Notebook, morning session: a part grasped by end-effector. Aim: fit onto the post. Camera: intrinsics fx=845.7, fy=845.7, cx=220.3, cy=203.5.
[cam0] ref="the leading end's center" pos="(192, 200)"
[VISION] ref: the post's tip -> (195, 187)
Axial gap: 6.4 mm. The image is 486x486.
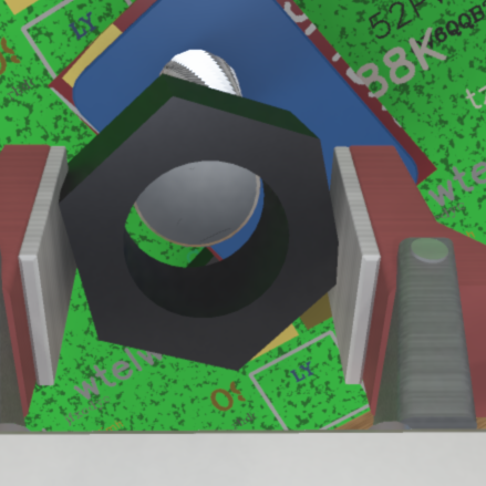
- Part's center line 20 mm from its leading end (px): (206, 240)
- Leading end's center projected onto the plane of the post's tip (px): (192, 189)
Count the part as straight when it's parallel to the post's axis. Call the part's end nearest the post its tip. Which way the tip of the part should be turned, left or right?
It should be turned to the right.
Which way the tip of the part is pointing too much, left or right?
It points too much to the left.
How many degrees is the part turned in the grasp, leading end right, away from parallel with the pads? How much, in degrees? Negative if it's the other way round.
-6.6
